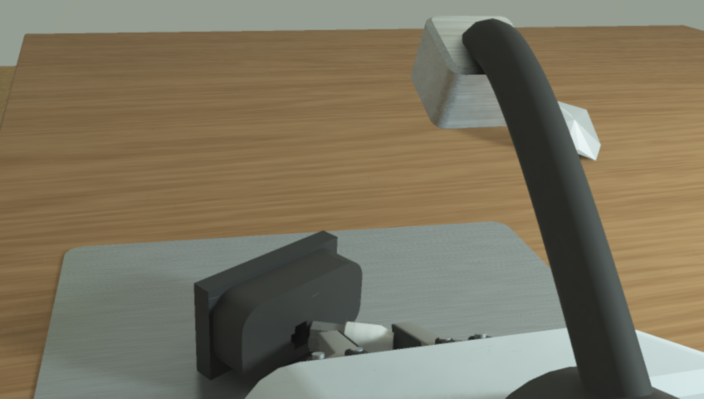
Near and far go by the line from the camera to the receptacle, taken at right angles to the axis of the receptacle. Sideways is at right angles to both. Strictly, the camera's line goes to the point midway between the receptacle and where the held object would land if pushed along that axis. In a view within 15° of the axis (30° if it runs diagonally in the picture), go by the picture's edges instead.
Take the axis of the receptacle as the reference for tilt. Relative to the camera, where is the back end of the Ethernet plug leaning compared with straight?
Away from the camera
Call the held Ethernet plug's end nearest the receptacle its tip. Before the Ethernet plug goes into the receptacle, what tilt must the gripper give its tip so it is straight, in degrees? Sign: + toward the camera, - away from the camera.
-26°
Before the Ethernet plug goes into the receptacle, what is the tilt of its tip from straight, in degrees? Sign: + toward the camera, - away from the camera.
+26°
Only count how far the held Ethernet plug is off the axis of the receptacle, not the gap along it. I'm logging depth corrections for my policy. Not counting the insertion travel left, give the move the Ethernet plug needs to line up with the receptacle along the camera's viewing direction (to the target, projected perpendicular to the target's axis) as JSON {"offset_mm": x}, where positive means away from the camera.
{"offset_mm": -4}
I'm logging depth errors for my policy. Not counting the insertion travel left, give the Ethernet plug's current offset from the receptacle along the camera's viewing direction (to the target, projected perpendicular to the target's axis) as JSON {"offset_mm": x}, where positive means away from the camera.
{"offset_mm": 4}
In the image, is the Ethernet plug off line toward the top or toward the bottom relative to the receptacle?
Toward the top
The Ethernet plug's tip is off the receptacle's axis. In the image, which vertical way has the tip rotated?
Down
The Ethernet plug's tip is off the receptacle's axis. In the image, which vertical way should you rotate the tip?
Up
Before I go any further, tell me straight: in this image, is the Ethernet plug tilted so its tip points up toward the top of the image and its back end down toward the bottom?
No
